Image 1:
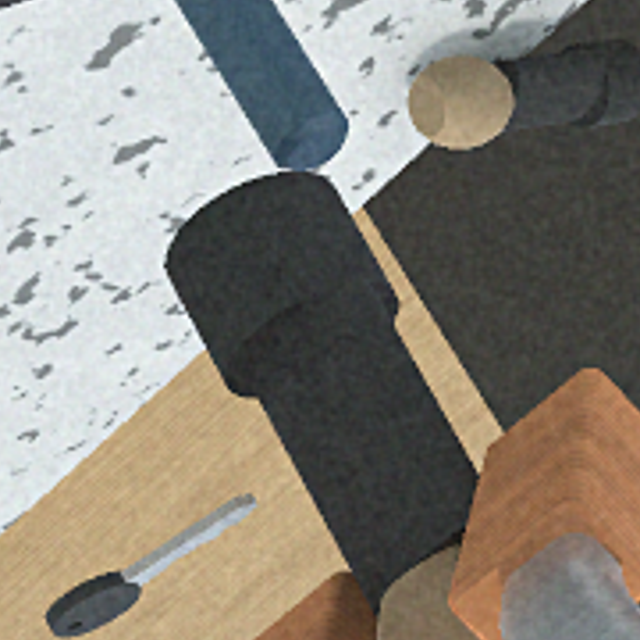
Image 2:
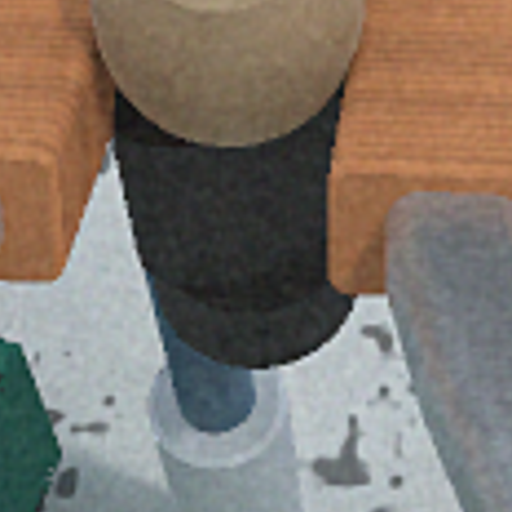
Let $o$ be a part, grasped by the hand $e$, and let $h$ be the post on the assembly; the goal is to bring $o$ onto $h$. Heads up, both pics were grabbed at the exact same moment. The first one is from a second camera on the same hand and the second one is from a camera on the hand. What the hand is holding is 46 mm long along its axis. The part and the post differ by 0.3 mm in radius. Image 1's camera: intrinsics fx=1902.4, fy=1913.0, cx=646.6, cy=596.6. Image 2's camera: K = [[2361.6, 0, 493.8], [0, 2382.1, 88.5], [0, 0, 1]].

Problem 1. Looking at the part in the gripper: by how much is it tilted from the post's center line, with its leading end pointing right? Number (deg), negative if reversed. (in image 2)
-1
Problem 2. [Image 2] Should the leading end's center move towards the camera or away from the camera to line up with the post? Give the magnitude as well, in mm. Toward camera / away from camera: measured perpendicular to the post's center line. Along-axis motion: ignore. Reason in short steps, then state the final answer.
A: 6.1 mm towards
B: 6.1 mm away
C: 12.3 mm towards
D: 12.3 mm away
Image 2: leading end at [258, 273], post at [182, 232]
Image 1: leading end at [250, 230], post at [316, 150]
Let g be the gap along the axis, d the offset away from image 2's camera, and s the offset to the right in image 2
s ≈ 4.7 mm
In image 2 it looks -3.8 mm out along the axis: 0.45 g + 0.89 d - 0.03 s = -3.8
In image 1 it looks 2.4 mm out along the axis: 0.89 g + 0.38 d + 0.27 s = 2.4
Solving: g = 3.9 mm, d = -6.1 mm
Final answer: B
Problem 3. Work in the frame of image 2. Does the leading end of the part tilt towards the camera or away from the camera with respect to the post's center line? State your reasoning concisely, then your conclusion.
Leading end at [258, 273]
30 mm back along its center line: [235, 71]
If it were straight, that would be at [225, 53]
The difference has a component of 18.9 px towards the camera
At about 15.0 px/mm, that's 18.9 / 15.0 = 1.3 mm
Its back end leans asin(1.3 / 30) = 2° that way, so its leading end points away from the camera
Final answer: away
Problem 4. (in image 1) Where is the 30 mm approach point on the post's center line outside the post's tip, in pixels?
[516, 470]
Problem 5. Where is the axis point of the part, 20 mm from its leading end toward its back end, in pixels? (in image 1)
[372, 450]
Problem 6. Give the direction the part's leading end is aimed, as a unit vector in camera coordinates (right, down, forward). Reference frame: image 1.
[-0.49, -0.84, 0.23]
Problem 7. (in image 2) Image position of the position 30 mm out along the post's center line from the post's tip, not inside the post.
[136, 14]
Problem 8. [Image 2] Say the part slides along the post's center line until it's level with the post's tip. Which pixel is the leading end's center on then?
[261, 295]
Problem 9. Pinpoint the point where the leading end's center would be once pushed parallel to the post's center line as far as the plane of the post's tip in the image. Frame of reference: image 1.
[226, 190]
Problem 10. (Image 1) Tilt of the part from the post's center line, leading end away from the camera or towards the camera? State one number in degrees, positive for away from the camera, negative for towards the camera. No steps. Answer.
1
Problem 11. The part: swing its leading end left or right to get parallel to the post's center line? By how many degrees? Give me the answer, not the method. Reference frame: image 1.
2 degrees left
